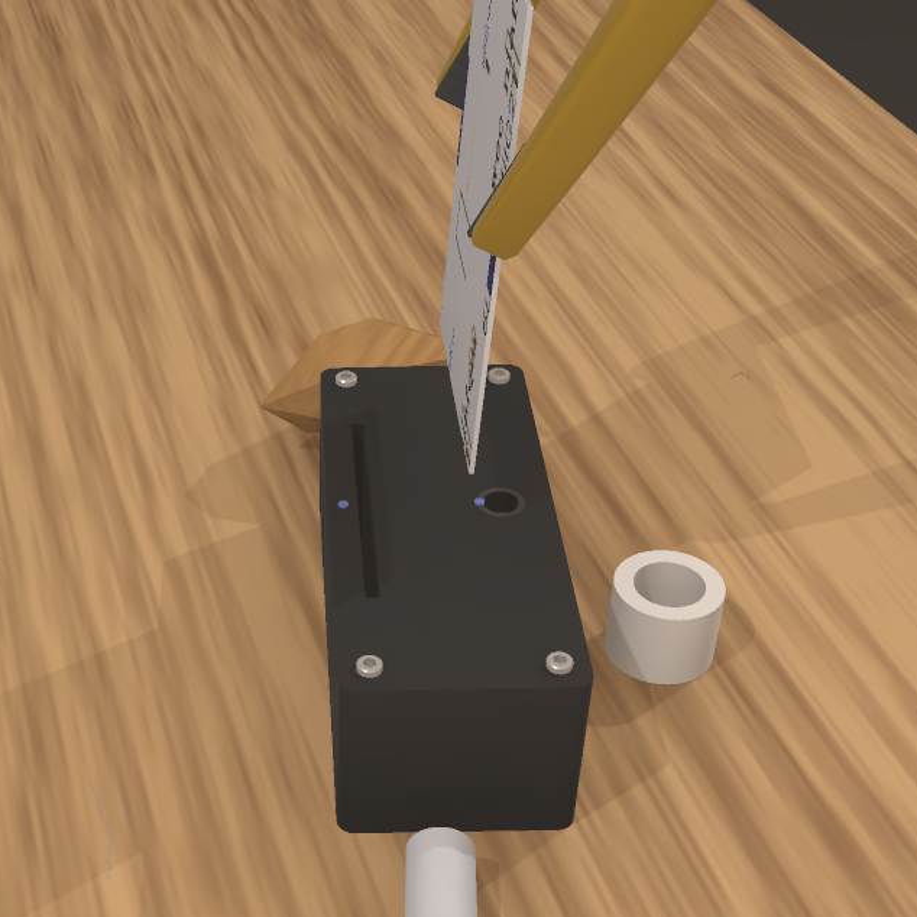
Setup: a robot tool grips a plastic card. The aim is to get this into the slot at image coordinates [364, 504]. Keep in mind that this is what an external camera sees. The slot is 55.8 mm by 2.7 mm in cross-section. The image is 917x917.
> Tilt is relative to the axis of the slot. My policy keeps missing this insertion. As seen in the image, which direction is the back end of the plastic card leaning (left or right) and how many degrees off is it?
Right, 3 degrees
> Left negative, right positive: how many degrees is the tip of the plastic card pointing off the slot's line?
-3°
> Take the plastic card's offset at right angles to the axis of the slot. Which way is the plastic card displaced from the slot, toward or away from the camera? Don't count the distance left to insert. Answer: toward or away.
away
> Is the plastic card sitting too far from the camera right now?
Yes
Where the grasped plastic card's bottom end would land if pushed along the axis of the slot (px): (451, 457)
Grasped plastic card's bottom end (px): (455, 394)
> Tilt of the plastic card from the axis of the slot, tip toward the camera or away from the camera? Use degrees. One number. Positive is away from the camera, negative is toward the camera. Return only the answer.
-1
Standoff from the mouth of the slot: 14.8 mm
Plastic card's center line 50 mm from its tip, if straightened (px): (470, 155)
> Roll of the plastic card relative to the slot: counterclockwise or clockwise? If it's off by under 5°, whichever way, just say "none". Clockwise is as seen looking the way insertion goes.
none
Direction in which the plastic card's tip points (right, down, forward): [-0.02, 0.79, 0.62]
